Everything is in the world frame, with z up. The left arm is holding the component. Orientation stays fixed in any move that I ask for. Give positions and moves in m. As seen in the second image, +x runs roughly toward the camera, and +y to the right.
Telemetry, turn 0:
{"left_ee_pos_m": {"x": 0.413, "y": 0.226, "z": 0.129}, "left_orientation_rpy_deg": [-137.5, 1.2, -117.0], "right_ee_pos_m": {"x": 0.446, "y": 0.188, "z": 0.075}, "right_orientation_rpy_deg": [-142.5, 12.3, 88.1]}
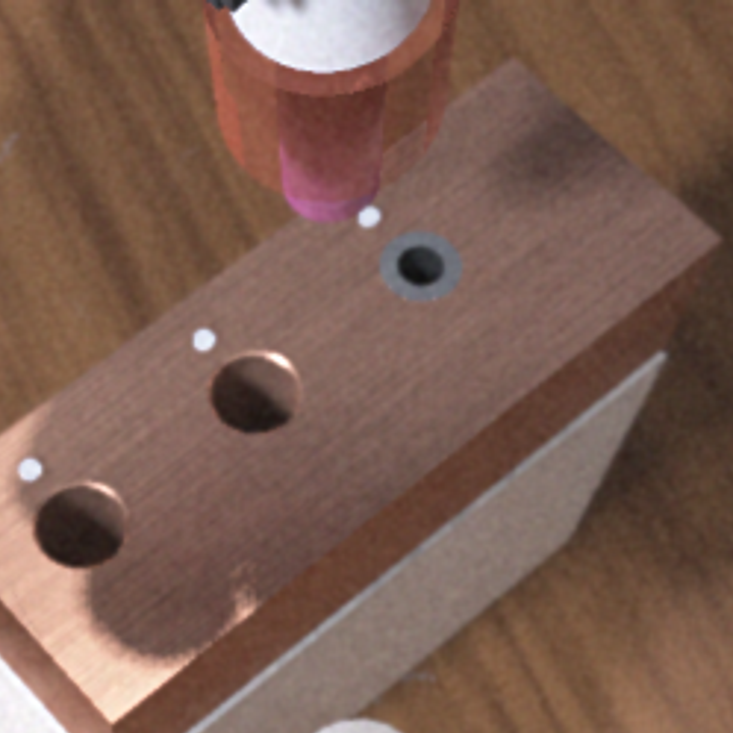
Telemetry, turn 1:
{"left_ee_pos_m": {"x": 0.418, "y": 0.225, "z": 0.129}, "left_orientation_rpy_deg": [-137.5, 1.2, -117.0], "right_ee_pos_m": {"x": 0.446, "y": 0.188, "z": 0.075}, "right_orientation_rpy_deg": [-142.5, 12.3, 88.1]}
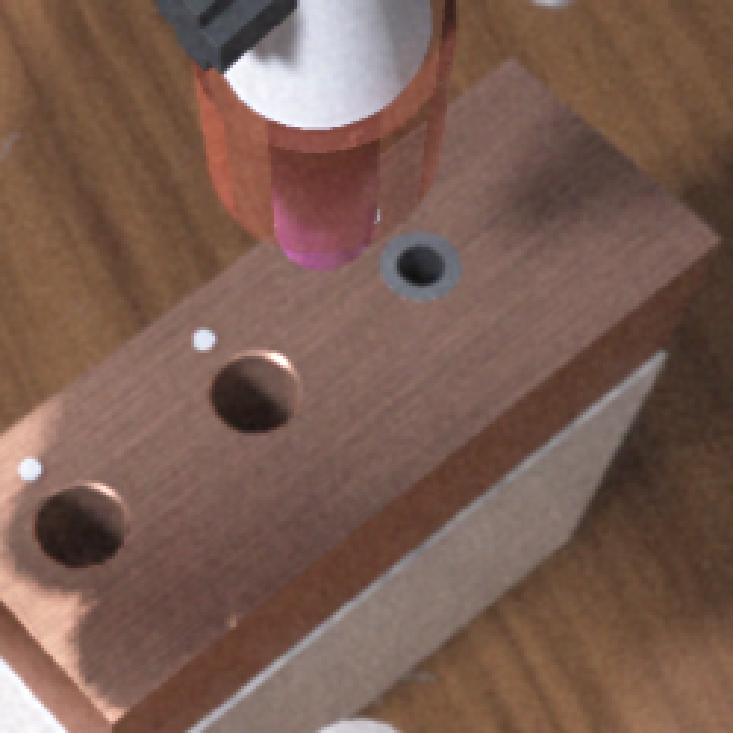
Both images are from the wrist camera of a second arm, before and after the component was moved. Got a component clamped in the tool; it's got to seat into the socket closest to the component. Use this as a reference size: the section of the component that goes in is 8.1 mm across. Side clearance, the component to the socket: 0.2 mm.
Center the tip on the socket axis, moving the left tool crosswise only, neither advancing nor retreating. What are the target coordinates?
{"x": 0.418, "y": 0.221, "z": 0.129}
